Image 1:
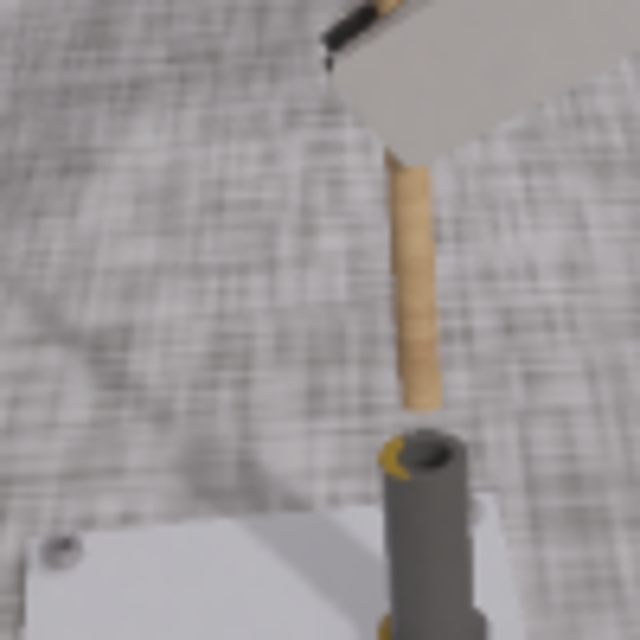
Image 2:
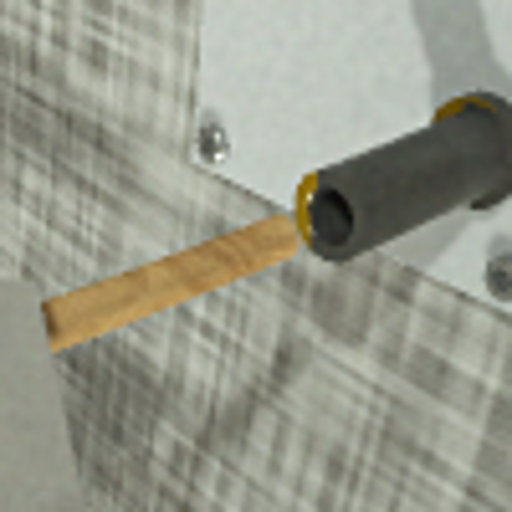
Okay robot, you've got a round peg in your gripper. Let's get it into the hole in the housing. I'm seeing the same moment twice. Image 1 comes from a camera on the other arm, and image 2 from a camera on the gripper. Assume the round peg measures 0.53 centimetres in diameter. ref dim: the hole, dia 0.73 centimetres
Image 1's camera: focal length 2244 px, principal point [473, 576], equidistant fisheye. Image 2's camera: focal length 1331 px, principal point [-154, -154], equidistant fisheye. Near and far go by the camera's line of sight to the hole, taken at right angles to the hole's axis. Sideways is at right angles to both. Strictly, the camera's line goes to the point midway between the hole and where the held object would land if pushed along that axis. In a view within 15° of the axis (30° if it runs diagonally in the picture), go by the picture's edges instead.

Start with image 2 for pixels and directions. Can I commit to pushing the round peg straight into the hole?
Yes. It's lined up and straight, so push it straight in.
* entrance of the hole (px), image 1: [423, 454]
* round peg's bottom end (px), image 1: [420, 402]
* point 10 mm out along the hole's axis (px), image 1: [420, 389]
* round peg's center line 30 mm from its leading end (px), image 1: [409, 194]
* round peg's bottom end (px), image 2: [282, 236]
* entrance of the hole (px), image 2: [328, 216]
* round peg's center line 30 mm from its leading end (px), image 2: [78, 315]
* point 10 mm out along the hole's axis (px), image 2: [270, 240]
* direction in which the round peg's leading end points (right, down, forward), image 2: [0.88, -0.10, 0.47]
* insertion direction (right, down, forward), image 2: [0.88, -0.10, 0.47]
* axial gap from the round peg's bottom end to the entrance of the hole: 8 mm
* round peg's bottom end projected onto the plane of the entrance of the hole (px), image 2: [328, 216]
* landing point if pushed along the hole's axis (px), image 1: [423, 454]
